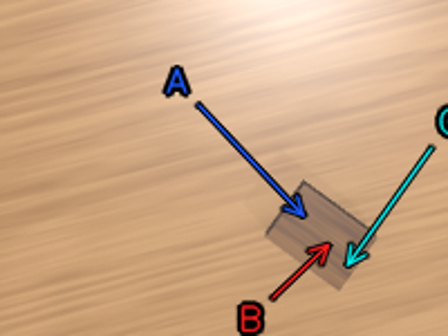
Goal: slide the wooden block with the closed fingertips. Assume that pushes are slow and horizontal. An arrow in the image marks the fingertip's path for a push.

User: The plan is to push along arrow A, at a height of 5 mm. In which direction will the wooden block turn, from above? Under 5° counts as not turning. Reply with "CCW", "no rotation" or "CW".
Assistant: no rotation
